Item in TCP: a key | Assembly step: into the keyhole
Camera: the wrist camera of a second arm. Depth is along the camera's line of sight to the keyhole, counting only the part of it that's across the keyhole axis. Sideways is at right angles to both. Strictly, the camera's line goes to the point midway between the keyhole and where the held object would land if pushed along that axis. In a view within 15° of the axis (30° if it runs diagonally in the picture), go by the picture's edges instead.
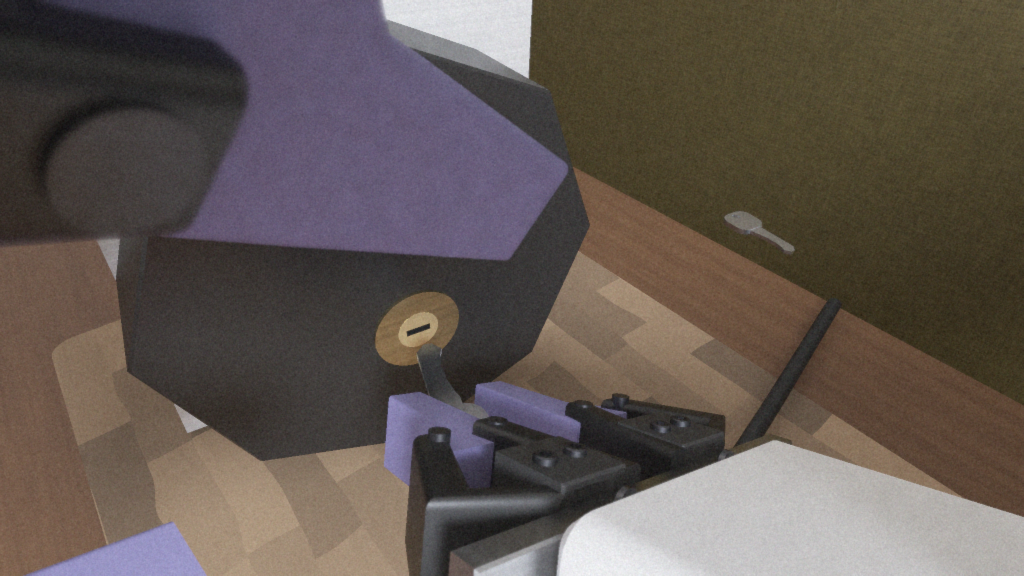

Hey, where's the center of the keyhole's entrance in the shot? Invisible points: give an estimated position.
(418, 329)

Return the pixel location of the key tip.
(427, 346)

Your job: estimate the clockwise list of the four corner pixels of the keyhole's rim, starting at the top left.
(406, 331), (429, 322), (430, 328), (407, 336)

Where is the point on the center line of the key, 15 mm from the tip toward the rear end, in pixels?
(439, 380)

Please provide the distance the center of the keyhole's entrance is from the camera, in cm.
19.8 cm

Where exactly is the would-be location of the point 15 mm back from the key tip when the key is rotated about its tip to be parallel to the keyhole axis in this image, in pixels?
(448, 377)

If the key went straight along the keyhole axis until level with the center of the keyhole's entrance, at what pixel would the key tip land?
(412, 324)

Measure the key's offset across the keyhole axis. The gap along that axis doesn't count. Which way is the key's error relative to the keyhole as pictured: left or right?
Left

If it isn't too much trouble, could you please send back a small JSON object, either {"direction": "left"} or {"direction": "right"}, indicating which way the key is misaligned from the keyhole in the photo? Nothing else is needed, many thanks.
{"direction": "left"}

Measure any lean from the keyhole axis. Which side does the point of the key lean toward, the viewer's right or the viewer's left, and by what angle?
The viewer's right, 10.9°

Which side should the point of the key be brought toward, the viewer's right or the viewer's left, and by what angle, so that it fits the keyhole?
The viewer's left, 10.9°

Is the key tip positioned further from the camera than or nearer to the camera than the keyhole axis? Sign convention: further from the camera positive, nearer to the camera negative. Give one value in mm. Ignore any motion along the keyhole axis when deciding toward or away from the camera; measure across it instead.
-4

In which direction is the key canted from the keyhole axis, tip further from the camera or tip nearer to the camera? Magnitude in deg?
4.2° further

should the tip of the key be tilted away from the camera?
no

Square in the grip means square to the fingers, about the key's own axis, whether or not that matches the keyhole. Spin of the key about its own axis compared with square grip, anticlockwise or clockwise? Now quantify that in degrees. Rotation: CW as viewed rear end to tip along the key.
22.7° anticlockwise
